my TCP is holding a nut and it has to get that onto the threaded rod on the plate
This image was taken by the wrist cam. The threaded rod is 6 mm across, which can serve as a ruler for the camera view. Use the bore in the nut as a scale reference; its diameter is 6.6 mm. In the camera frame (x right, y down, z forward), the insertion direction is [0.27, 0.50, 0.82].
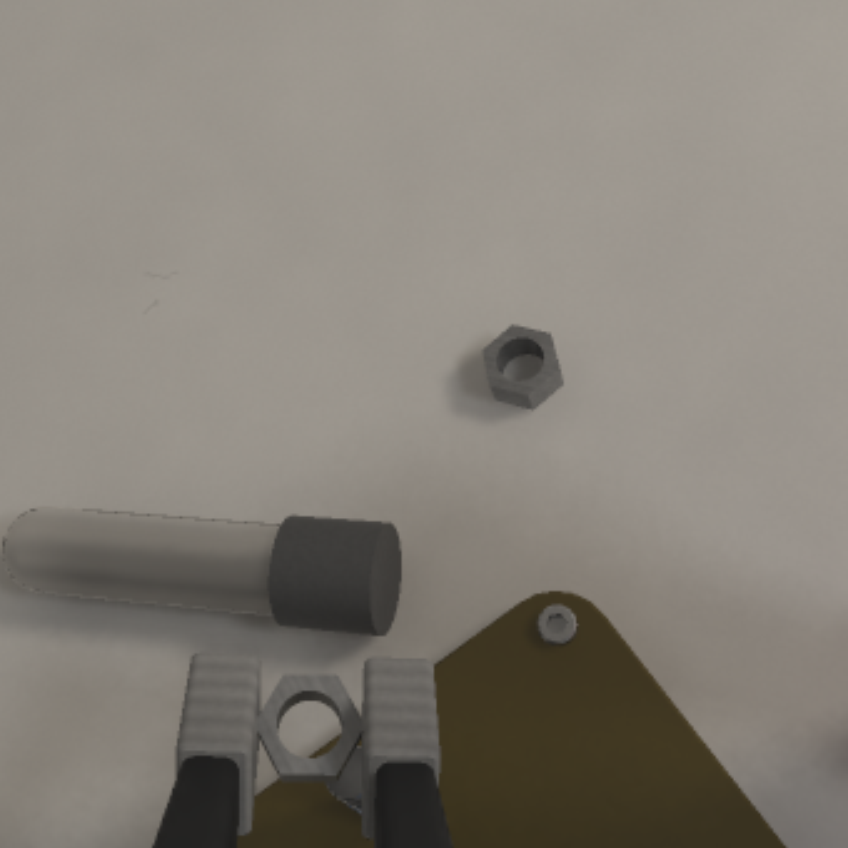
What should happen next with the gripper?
Swing the nut's back end 16 degrees left and 3 degrees toward the top of the picture, pivoting on its leading end. Move the nut 2 mm right and 2 mm toward the bottom of the picture. Then push it straight on.
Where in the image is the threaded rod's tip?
(349, 771)
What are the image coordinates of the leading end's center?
(310, 733)
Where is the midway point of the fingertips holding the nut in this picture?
(311, 696)
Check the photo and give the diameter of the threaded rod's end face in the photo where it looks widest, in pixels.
57
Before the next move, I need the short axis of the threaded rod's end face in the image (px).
52
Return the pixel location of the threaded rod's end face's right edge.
(375, 770)
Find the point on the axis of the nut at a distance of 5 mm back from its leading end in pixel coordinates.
(309, 724)
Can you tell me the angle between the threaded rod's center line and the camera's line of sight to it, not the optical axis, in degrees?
19
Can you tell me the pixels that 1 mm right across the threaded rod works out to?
9.1
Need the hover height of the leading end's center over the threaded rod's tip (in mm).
8
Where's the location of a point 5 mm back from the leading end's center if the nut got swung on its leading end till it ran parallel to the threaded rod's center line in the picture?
(295, 722)
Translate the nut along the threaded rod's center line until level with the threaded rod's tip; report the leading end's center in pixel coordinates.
(332, 750)
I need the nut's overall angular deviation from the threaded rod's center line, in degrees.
16
